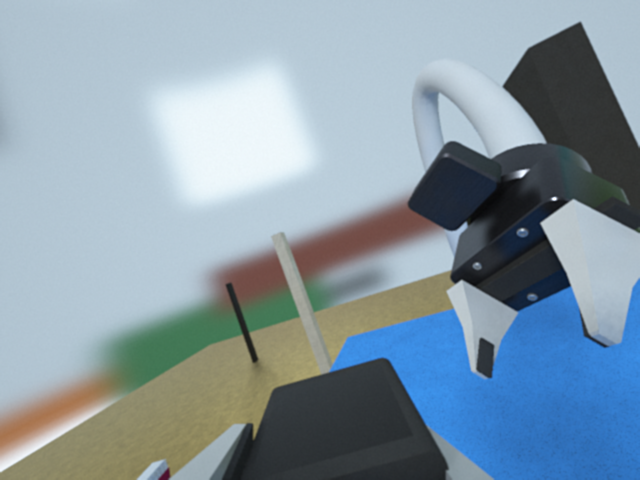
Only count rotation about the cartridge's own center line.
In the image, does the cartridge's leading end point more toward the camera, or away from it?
Away

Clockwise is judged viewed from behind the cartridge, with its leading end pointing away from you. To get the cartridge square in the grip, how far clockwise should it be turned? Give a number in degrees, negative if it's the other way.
15.1
